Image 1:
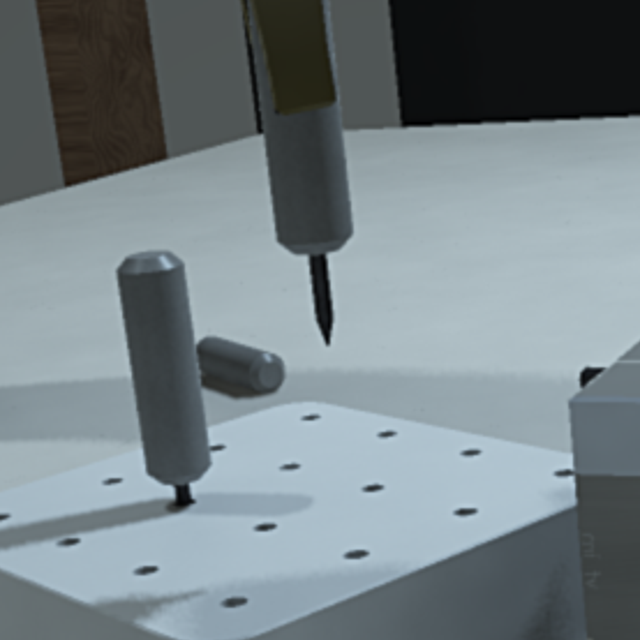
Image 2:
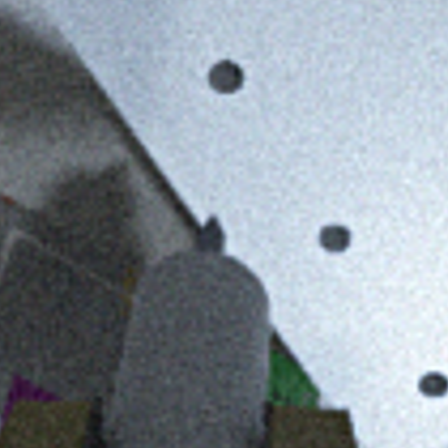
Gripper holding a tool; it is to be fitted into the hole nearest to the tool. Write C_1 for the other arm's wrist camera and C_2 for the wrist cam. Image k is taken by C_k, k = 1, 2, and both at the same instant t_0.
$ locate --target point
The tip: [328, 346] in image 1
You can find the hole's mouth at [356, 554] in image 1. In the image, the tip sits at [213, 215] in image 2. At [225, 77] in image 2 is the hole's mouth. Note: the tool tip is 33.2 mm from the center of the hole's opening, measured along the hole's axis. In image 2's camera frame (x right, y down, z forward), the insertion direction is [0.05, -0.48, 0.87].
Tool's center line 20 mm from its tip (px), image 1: [312, 213]
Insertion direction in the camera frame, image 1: [0.10, 0.95, 0.28]
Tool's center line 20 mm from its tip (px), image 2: [198, 332]
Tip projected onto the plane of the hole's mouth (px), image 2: [229, 73]
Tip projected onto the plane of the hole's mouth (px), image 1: [352, 554]
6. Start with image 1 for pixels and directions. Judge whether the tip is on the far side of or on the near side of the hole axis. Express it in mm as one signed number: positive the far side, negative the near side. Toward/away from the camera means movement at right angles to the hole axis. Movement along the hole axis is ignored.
0.3
